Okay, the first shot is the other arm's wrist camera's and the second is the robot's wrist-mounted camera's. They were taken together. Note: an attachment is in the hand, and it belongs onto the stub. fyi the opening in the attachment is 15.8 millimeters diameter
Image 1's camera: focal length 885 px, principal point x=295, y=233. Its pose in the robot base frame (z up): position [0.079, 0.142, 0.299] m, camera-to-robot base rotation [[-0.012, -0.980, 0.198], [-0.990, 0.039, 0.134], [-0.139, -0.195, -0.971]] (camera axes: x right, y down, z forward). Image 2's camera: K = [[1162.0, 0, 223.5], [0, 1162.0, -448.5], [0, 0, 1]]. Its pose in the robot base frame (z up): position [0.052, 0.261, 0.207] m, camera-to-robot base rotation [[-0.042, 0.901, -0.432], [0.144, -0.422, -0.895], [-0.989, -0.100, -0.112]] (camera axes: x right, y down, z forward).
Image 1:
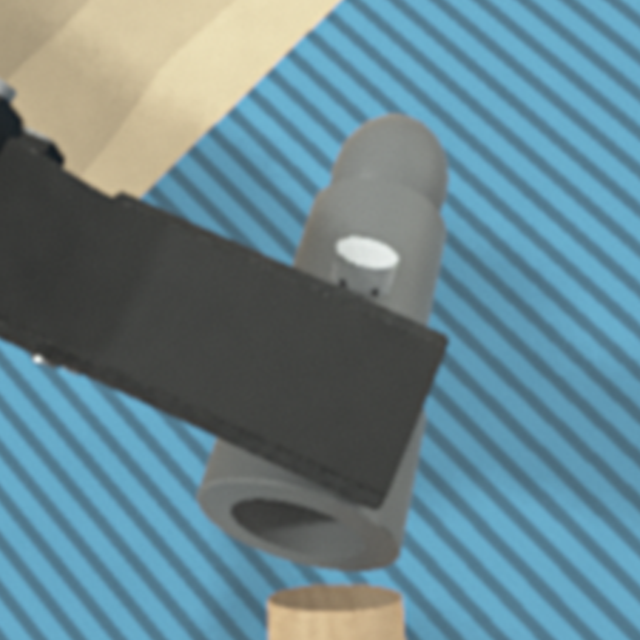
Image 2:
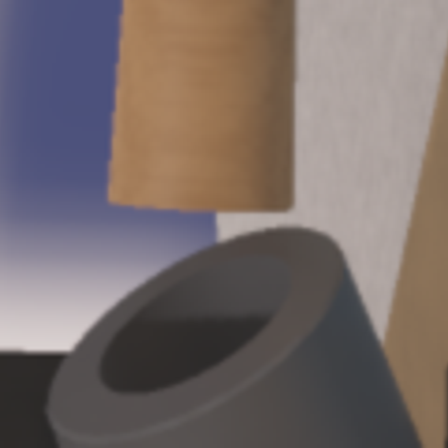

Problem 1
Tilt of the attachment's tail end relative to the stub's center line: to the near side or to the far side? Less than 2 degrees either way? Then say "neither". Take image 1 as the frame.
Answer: far side

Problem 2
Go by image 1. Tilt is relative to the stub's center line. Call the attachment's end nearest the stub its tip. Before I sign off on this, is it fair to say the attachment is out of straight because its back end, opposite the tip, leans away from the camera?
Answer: Yes

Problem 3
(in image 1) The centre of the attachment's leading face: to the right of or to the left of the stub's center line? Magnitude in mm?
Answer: left, 4.2 mm

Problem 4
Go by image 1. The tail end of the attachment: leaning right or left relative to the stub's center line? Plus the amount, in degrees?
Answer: right, 16 degrees

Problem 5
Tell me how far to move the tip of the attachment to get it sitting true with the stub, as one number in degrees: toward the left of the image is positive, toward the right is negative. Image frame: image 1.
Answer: -16°
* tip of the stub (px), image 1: x=335, y=596
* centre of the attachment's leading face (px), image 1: x=296, y=529
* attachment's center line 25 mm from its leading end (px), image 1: x=345, y=346
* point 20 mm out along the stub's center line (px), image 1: x=329, y=416
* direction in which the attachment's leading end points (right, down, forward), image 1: [-0.26, 0.76, -0.60]
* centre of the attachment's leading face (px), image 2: x=196, y=319
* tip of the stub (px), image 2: x=200, y=205
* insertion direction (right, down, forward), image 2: [0.04, -0.89, 0.44]
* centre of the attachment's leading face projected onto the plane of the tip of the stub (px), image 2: x=201, y=208
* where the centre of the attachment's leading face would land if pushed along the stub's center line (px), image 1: x=298, y=597

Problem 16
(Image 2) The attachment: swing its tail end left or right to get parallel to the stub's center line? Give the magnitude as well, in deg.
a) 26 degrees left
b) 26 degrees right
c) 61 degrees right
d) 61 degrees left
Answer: a

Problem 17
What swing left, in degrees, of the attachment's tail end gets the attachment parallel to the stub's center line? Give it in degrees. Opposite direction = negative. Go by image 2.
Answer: 26
